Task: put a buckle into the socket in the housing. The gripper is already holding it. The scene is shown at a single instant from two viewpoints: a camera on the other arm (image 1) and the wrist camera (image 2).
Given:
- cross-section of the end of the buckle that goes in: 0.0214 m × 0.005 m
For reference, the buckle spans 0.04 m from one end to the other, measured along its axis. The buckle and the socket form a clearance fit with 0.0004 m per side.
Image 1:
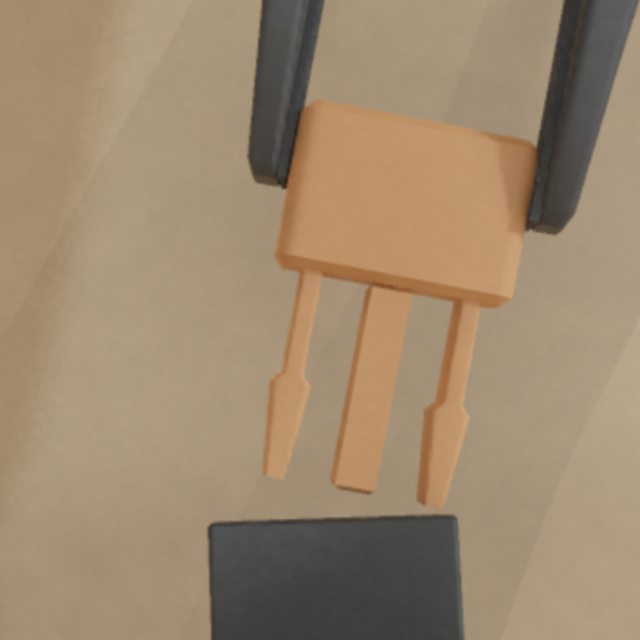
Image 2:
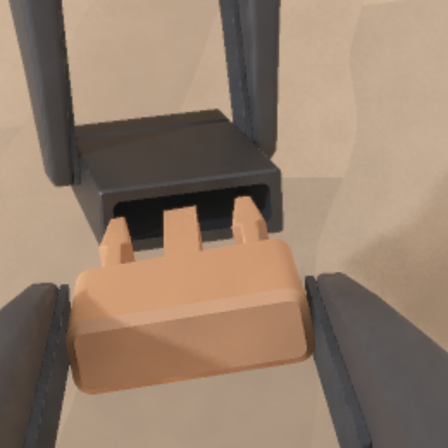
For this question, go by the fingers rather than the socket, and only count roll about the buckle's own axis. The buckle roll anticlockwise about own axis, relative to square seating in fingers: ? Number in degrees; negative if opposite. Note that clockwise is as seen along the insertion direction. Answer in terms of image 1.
8
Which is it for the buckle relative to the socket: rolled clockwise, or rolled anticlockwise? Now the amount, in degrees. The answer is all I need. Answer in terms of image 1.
Anticlockwise, 7°
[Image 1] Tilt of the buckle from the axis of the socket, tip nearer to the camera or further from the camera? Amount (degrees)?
Further, 5°
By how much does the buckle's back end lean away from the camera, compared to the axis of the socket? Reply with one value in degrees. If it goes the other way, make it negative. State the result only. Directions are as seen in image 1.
-5
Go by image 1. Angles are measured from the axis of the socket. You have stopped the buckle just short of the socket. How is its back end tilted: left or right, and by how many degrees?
Right, 13°
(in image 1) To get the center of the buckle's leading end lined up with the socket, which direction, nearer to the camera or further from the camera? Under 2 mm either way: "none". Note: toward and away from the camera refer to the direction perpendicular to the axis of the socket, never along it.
none
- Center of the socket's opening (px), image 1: (331, 518)
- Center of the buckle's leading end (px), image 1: (351, 490)
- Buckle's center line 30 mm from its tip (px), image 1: (403, 215)
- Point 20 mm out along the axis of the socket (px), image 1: (323, 332)
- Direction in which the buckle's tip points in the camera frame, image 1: [-0.19, 0.98, -0.02]
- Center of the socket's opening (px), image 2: (193, 212)
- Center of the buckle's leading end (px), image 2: (182, 225)
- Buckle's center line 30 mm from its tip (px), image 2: (187, 309)
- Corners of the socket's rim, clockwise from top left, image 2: (112, 202), (269, 182), (271, 222), (115, 243)
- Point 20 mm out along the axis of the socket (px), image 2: (235, 271)
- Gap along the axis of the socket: 2.9 mm
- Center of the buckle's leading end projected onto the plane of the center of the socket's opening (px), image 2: (177, 217)
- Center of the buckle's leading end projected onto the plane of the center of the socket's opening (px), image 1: (352, 517)
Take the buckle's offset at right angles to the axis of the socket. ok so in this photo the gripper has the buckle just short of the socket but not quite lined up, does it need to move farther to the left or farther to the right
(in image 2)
farther to the right
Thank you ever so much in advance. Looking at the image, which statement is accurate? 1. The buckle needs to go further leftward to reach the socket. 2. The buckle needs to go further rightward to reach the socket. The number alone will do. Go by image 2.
2
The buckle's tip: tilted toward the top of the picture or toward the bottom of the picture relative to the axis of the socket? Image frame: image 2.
Down
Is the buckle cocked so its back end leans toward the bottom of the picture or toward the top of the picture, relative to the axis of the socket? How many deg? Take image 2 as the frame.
Up, 4°
